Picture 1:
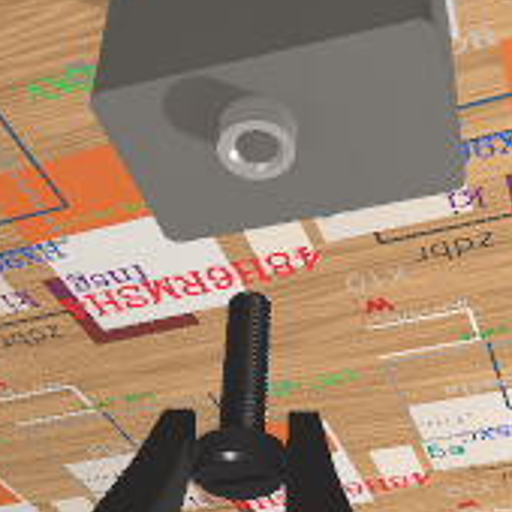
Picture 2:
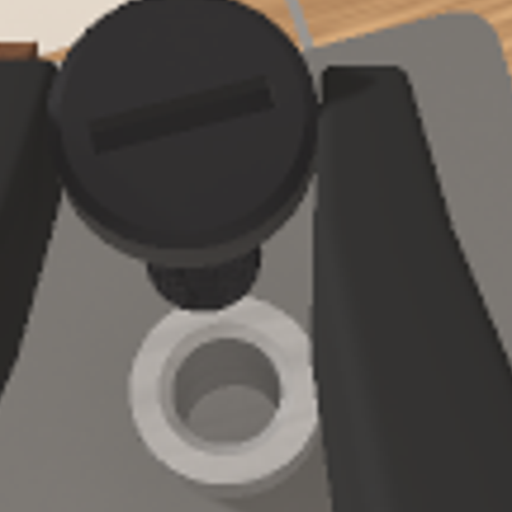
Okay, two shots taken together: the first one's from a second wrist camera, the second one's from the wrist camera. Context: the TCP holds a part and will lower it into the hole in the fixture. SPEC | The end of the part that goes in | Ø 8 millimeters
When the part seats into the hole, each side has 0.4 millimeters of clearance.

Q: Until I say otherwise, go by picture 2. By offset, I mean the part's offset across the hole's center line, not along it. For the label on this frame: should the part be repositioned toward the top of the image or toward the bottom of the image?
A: Bottom
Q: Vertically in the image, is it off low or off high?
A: High
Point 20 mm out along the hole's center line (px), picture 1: [252, 226]
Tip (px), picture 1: [250, 304]
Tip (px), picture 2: [204, 258]
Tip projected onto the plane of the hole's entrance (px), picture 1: [258, 158]
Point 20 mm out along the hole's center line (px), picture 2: [217, 337]
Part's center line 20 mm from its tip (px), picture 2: [193, 184]
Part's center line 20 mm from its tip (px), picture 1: [243, 397]
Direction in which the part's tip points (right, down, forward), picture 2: [-0.02, 0.31, 0.95]
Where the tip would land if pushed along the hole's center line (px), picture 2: [223, 365]
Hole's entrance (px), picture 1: [256, 150]
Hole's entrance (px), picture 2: [226, 388]
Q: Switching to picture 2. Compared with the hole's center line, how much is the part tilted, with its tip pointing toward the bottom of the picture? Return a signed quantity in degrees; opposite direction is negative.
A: -1
